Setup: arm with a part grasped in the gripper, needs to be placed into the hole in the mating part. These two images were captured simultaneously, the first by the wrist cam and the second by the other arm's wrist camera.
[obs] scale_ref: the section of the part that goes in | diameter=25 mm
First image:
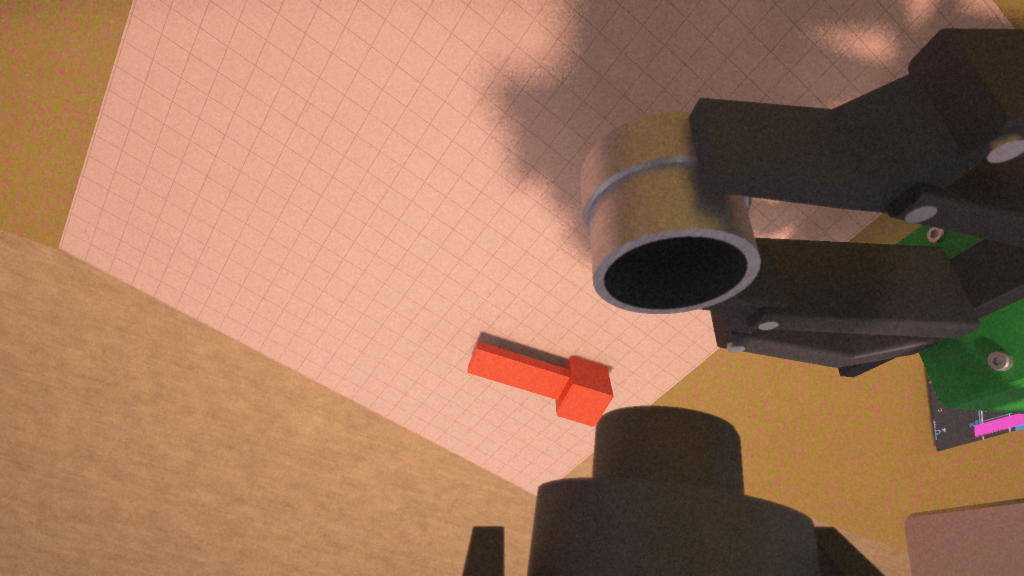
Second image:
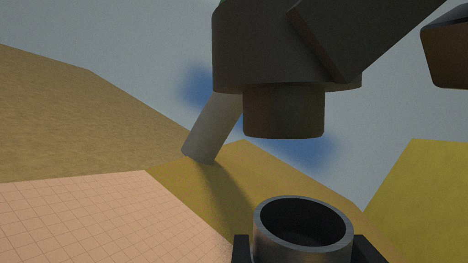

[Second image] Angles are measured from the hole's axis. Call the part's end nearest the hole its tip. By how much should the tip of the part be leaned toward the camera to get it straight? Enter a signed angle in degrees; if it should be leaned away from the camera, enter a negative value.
-6.7°

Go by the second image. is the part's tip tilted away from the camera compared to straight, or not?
no

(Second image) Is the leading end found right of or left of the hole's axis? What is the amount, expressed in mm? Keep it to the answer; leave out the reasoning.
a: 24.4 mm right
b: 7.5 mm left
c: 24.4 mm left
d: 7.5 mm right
b

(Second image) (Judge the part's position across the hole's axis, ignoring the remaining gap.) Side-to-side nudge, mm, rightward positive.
7.5 mm

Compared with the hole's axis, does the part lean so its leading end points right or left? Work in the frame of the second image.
right
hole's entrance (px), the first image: x=673, y=277
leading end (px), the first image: x=665, y=428
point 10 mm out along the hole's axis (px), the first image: x=680, y=322
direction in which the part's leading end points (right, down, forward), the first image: [0.16, -0.85, 0.51]
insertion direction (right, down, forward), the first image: [0.03, -0.86, 0.51]
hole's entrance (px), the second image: x=300, y=218
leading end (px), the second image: x=281, y=134
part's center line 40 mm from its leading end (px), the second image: x=283, y=2
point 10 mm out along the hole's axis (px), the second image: x=302, y=190
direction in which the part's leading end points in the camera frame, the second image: [0.01, 1.00, 0.09]
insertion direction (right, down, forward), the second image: [0.00, 0.98, 0.22]
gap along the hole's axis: 28.3 mm
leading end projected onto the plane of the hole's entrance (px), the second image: x=278, y=214
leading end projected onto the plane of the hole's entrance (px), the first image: x=649, y=293
